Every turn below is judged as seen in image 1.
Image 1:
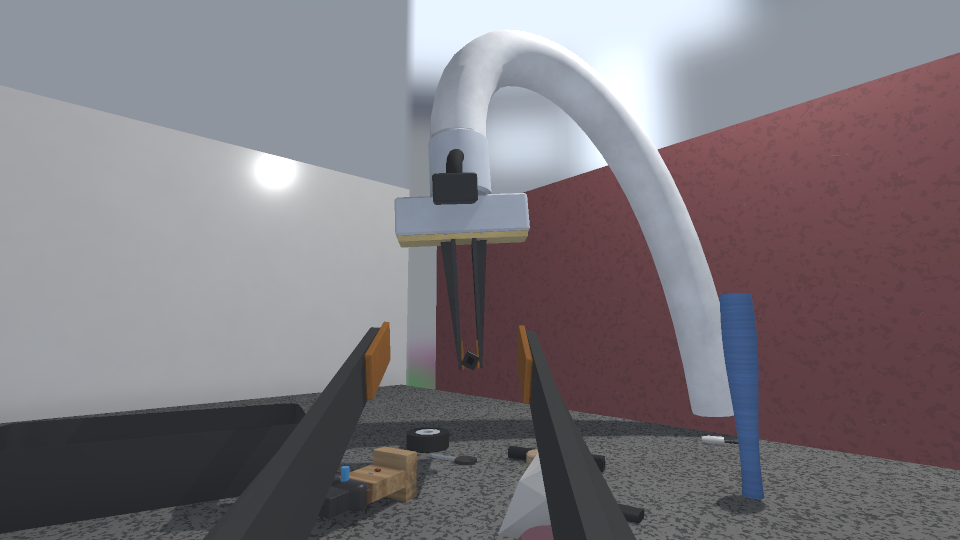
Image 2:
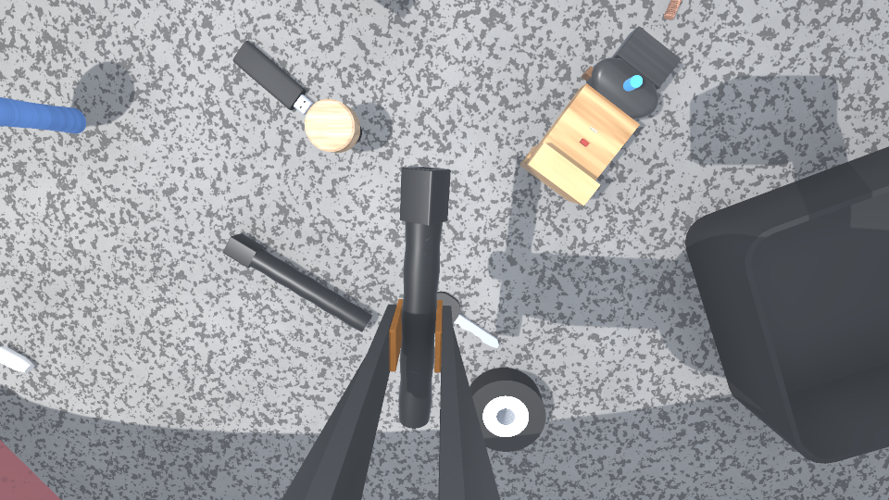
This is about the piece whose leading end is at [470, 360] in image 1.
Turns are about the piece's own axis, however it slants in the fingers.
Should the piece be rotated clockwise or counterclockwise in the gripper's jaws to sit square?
counterclockwise

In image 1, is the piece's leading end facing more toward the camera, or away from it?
toward
